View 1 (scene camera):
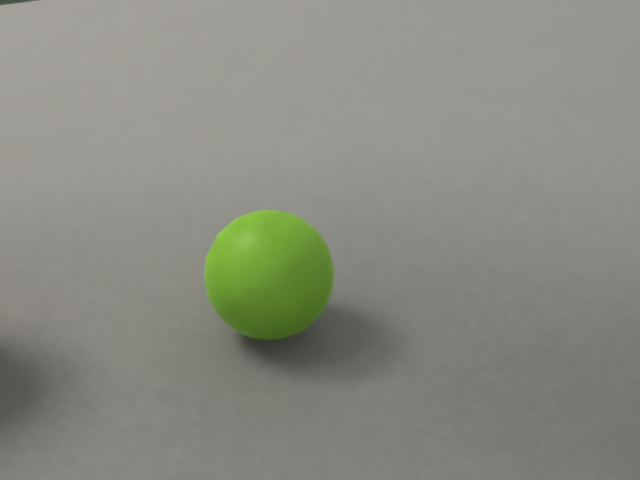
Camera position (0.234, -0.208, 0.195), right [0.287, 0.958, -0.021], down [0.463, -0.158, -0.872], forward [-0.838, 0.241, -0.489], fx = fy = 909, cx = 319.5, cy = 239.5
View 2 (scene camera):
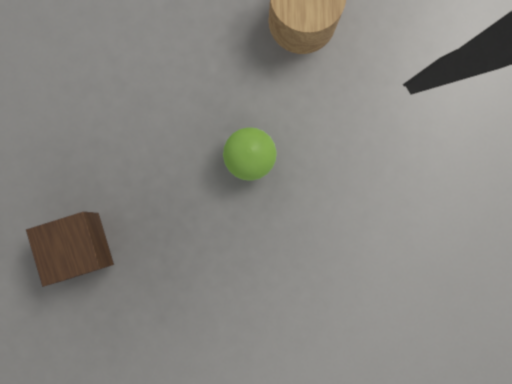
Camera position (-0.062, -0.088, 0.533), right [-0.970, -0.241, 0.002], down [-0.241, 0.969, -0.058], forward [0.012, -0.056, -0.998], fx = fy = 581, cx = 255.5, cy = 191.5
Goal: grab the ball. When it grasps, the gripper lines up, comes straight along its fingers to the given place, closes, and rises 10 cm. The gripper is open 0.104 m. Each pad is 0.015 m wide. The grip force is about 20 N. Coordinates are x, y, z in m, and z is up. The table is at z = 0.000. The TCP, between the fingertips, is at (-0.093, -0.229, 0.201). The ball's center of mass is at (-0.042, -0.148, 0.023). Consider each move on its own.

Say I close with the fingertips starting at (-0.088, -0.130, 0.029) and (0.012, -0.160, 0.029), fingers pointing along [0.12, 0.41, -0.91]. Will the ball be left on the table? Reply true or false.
false

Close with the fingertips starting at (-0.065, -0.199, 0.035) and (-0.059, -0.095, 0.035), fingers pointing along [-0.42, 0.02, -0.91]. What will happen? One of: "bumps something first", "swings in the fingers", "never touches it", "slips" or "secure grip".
slips

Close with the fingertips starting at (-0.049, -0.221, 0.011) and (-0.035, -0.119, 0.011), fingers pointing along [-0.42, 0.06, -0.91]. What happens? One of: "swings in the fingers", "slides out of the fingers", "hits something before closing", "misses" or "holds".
holds

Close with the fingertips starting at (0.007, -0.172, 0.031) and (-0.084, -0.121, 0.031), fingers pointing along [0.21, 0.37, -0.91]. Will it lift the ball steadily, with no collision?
Yes

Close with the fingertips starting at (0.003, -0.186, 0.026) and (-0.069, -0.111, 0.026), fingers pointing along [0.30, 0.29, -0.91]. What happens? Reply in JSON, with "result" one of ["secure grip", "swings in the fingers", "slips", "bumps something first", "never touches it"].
{"result": "secure grip"}
